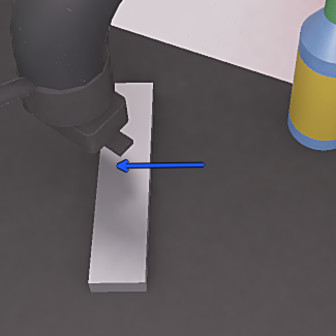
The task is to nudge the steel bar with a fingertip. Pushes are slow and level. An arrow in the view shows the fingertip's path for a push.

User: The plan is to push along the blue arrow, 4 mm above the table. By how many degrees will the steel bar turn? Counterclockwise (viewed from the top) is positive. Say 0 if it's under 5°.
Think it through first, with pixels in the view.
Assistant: The push goes from (202, 164) to (118, 165).
In the view, it goes mostly left.
The center of mass is at (124, 178).
The push's line passes above the center of mass.
Pushing left, above the center of mass, turns it counterclockwise.
Answer: 21
